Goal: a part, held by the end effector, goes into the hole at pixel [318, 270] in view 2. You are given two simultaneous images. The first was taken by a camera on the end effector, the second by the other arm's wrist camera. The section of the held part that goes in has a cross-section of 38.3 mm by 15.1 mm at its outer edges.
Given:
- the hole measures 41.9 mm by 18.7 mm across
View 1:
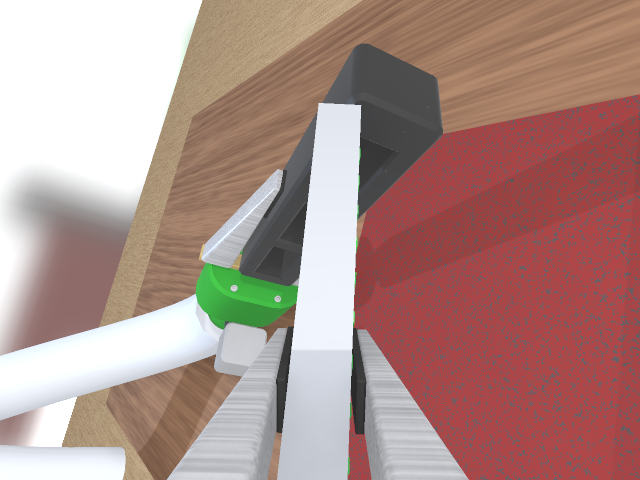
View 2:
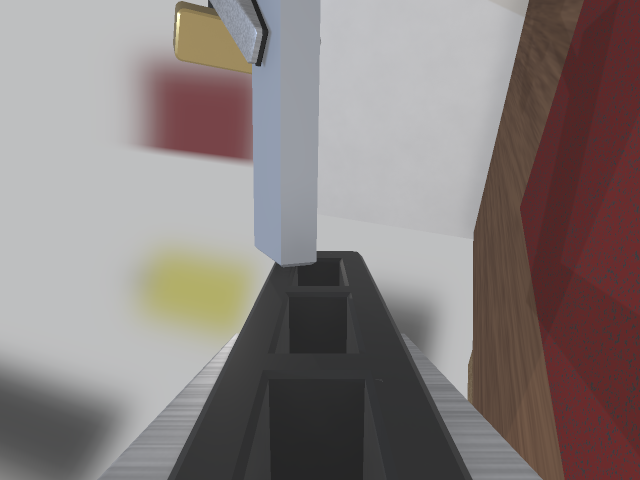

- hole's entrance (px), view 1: x=351, y=174
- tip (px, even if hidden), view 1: x=338, y=139
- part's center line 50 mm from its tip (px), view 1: x=330, y=250
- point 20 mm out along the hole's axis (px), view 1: x=349, y=211
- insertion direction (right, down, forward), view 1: [0.08, -0.85, 0.51]
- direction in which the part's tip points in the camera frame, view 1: [0.08, -0.87, 0.49]
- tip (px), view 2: x=282, y=256
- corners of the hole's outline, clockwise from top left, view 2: x=297, y=258, x=339, y=258, x=345, y=284, x=290, y=284
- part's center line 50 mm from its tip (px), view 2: x=282, y=139
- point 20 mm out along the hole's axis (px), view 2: x=318, y=219
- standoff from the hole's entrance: 1.6 mm
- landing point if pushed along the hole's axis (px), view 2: x=282, y=260
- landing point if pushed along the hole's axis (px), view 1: x=338, y=136
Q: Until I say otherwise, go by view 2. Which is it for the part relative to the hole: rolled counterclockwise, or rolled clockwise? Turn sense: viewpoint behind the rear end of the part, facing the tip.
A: counterclockwise
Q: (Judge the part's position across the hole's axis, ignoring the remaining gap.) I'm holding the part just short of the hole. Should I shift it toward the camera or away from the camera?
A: I should shift it toward the camera.
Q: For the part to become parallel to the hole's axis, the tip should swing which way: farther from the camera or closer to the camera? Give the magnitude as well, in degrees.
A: closer, 1.3 degrees
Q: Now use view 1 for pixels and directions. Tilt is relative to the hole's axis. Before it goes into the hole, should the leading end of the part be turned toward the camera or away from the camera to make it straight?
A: away
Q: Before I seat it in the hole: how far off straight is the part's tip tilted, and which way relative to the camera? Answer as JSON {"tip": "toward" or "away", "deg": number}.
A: {"tip": "toward", "deg": 1.5}
